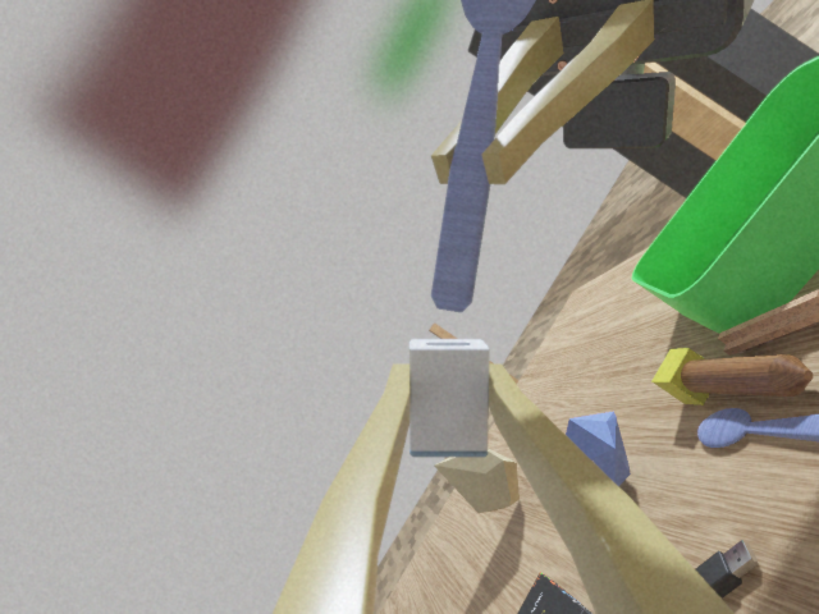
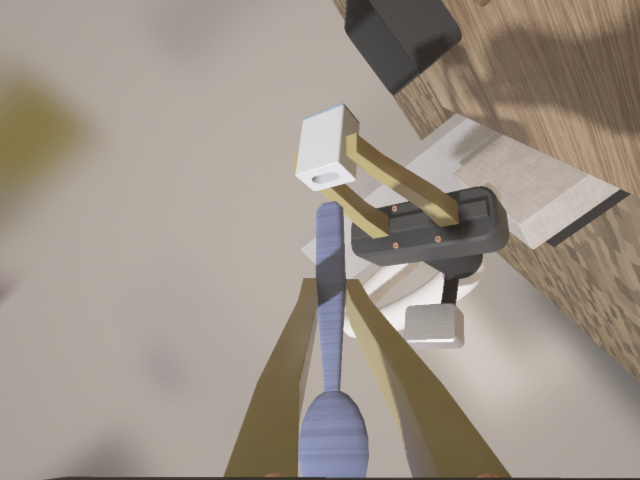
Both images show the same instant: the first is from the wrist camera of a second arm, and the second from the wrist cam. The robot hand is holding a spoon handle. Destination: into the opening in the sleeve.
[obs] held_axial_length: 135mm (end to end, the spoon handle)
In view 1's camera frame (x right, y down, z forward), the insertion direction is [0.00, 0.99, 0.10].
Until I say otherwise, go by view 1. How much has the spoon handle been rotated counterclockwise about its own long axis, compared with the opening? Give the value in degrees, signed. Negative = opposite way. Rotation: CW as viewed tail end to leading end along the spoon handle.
-16
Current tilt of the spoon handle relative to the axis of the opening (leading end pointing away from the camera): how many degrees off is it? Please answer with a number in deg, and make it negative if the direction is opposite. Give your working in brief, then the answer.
If it were straight, the spoon handle would be seen about 84° from end-on
It's seen about 88° from end-on
Its tail end leans 88 - 84 = 4° away from the camera, so its leading end points toward the camera
Final answer: -4
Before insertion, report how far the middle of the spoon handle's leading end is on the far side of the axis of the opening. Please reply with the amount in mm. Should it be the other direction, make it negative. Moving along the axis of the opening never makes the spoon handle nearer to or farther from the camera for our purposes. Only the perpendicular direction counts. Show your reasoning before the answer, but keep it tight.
View 1: leading end at [449, 310], opening at [448, 343]
View 2: leading end at [329, 204], opening at [325, 178]
Let g be the gap along the axis, d the offset away from view 1's camera, and s the offset to the right in view 1
s ≈ 0.4 mm
In view 1 it looks 11.4 mm out along the axis: 0.99 g + 0.17 d = 11.4
In view 2 it looks 13.2 mm out along the axis: 0.85 g - 0.45 d - 0.28 s = 13.2
Solving: g = 12.5 mm, d = -5.9 mm
Final answer: -5.9
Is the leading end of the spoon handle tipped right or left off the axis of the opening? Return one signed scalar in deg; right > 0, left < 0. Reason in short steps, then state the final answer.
Leading end at [449, 310]
50 mm back along its center line: [472, 165]
If it were straight, that would be at [450, 161]
The difference has a component of 21.6 px right
At about 2.99 px/mm, that's 21.6 / 2.99 = 7.2 mm
Its tail end leans asin(7.2 / 50) = 8° that way, so its leading end points left
Final answer: -8
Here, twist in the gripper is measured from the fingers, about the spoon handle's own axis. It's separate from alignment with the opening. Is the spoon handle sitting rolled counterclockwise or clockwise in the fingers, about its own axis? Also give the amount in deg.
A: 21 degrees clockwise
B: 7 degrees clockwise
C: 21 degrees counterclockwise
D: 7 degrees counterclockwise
C
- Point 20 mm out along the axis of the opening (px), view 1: [448, 288]
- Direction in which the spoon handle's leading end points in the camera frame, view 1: [-0.15, 0.99, 0.04]
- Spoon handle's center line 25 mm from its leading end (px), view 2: [330, 245]
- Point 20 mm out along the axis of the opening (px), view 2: [322, 211]
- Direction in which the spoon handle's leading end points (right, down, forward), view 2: [0.00, -0.86, 0.52]
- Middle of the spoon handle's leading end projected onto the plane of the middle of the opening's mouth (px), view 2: [331, 183]
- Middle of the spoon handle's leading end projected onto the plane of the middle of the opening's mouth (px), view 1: [449, 346]
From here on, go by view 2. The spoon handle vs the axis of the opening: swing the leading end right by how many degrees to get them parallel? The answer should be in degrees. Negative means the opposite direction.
+5
